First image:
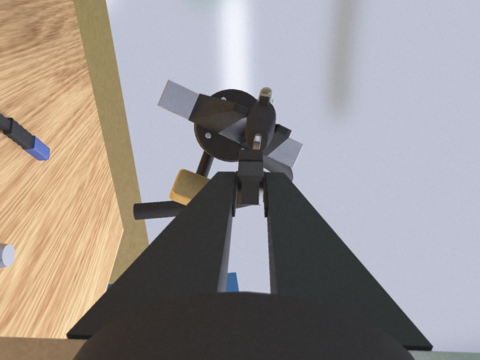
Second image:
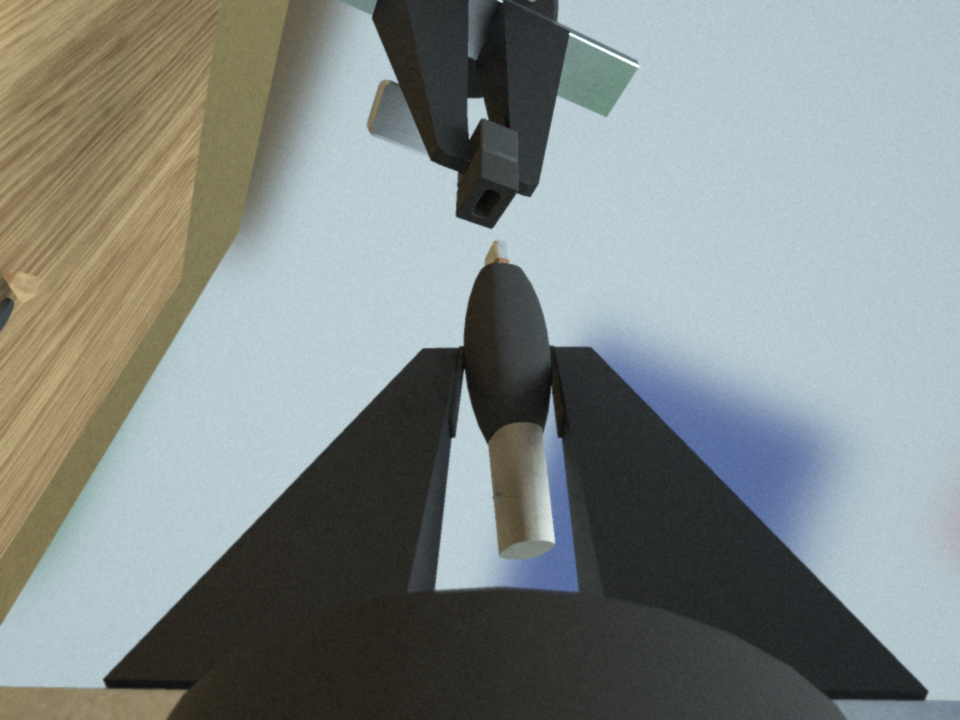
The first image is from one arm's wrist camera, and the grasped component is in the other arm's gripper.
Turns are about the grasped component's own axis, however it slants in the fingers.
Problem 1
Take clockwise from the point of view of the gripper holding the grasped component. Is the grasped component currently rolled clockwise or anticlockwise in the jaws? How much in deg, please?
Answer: Clockwise, 21 degrees

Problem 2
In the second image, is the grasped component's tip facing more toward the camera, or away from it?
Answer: Away

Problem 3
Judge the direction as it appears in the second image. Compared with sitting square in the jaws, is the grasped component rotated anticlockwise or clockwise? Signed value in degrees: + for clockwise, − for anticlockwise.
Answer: 21
